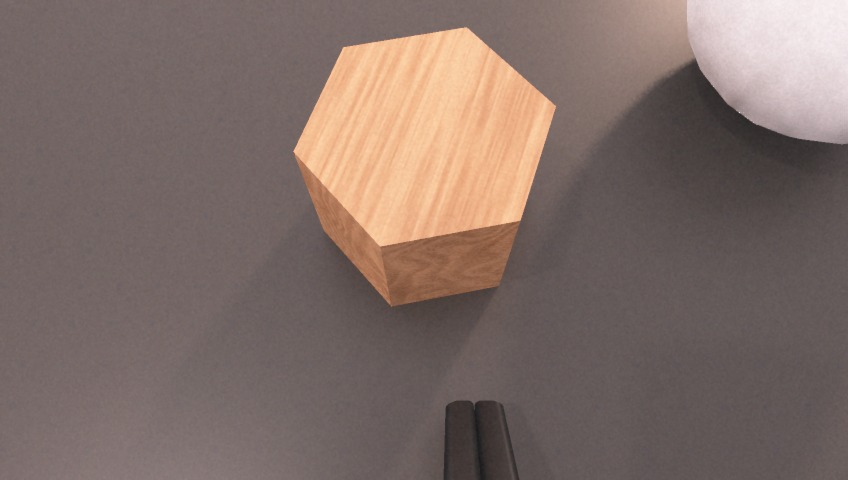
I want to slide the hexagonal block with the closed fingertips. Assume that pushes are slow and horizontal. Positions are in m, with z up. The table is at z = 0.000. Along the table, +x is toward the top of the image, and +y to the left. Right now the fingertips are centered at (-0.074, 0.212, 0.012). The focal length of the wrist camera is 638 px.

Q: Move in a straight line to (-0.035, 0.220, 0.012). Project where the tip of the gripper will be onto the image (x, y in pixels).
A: (437, 242)

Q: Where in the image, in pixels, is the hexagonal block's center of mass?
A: (426, 175)

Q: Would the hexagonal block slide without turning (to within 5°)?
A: Yes

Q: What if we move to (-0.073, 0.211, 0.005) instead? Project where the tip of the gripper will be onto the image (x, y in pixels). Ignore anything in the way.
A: (475, 408)

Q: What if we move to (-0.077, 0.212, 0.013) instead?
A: (474, 423)

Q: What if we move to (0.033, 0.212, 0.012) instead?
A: (462, 17)
